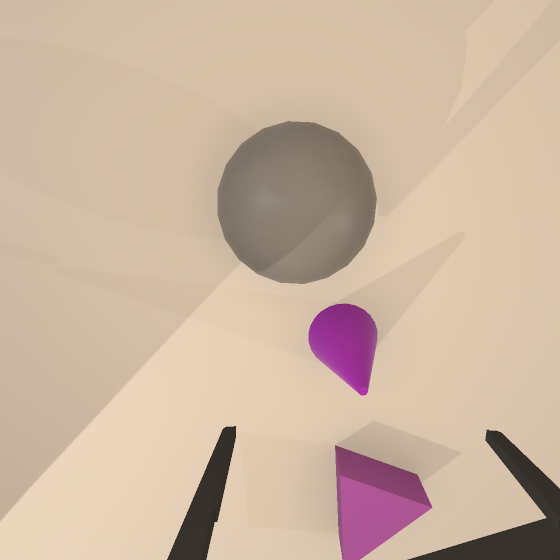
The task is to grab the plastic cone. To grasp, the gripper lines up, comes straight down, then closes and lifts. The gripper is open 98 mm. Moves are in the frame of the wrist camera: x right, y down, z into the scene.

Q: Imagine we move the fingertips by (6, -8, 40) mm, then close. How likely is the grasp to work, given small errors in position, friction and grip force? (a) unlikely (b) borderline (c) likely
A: a
